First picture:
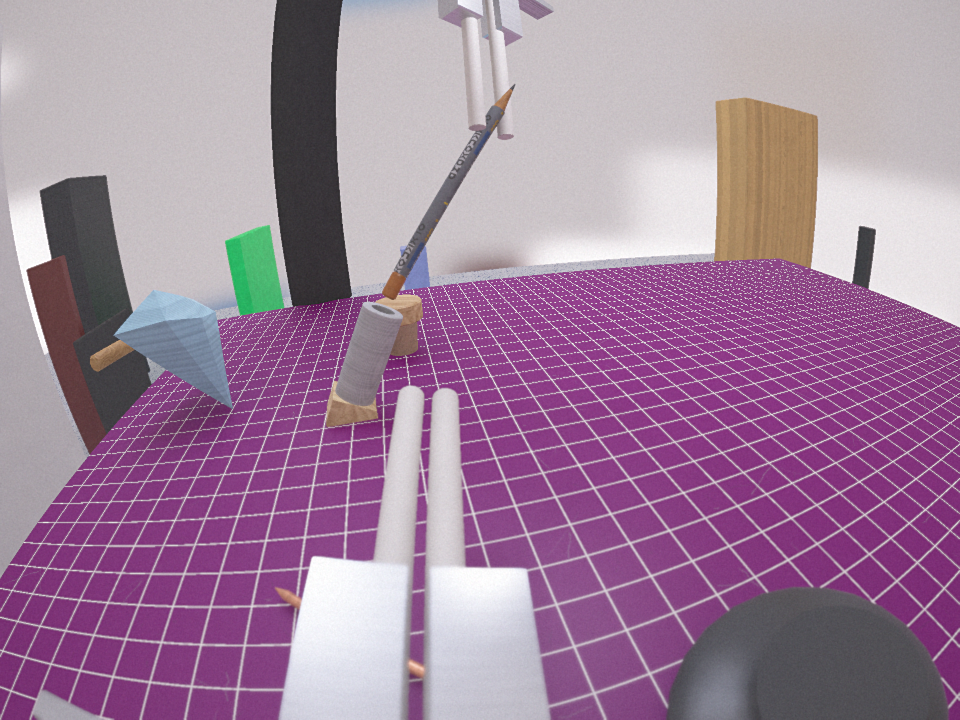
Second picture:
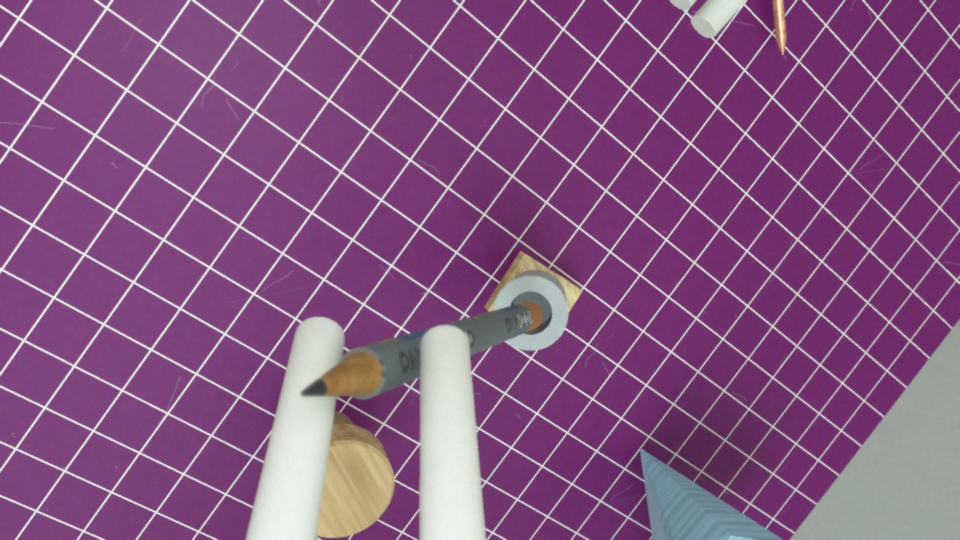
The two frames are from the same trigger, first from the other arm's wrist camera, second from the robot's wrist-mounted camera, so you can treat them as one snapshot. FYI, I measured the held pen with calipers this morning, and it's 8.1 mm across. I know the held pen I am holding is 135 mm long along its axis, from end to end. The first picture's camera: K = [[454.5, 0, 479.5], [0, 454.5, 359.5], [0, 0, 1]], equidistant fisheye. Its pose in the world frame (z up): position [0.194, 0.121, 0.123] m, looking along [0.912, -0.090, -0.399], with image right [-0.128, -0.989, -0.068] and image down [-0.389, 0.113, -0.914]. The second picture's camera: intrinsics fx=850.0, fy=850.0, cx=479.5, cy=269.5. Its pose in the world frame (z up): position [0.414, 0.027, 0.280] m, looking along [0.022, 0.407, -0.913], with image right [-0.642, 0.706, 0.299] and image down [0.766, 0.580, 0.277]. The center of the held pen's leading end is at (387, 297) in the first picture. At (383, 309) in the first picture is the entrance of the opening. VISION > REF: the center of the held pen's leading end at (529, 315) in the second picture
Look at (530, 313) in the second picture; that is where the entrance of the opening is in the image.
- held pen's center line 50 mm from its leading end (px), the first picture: (435, 212)
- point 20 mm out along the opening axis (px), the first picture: (396, 273)
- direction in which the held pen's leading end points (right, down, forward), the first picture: [-0.49, 0.87, 0.10]
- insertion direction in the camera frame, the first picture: [-0.38, 0.89, 0.26]
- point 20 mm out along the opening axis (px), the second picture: (528, 319)
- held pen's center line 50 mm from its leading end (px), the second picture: (480, 332)
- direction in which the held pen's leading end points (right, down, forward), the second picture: [0.28, -0.03, 0.96]
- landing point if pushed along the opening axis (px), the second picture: (530, 313)
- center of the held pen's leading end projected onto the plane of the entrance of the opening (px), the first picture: (383, 309)
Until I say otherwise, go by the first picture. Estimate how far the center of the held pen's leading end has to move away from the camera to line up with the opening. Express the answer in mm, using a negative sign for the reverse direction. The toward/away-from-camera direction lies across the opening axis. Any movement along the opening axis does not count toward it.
-0.1
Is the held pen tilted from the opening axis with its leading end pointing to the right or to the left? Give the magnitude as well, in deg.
left, 8.6°
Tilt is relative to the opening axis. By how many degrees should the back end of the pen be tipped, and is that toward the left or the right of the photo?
8.6°, toward the left.
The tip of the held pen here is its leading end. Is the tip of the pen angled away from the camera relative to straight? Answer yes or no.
no
